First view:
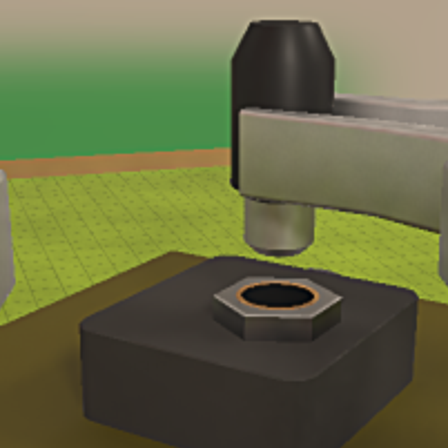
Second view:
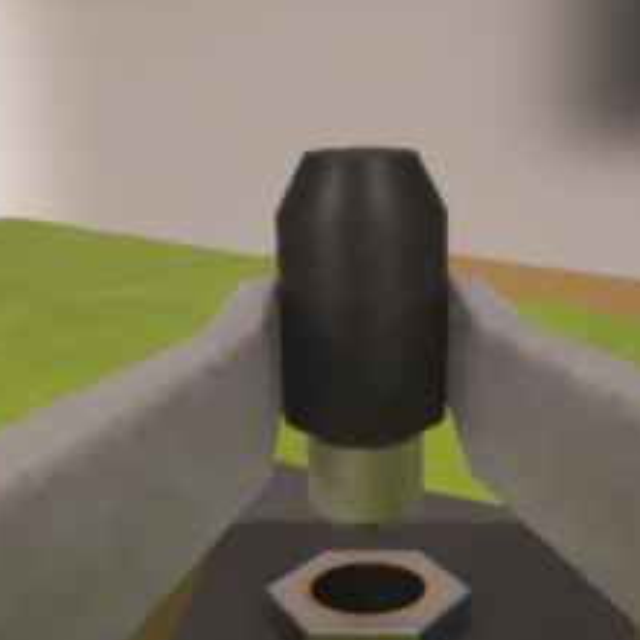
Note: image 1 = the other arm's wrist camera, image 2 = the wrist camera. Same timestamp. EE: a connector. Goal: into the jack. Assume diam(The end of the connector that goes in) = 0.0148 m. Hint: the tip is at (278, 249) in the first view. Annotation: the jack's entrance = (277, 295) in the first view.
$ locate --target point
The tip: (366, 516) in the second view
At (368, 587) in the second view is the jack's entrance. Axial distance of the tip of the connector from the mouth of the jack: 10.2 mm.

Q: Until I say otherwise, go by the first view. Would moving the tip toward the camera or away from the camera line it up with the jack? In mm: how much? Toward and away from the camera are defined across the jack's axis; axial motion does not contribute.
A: 0 mm
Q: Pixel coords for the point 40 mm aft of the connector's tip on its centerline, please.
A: (283, 55)
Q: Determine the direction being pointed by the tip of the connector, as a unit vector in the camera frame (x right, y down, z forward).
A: [-0.01, 0.94, 0.33]
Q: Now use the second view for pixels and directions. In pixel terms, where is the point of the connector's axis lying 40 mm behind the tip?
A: (361, 205)
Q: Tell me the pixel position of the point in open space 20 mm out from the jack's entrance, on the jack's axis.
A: (365, 445)
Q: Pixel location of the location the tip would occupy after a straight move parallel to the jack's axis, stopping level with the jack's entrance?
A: (368, 587)
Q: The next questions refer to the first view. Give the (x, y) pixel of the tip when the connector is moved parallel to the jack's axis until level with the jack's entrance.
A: (277, 295)
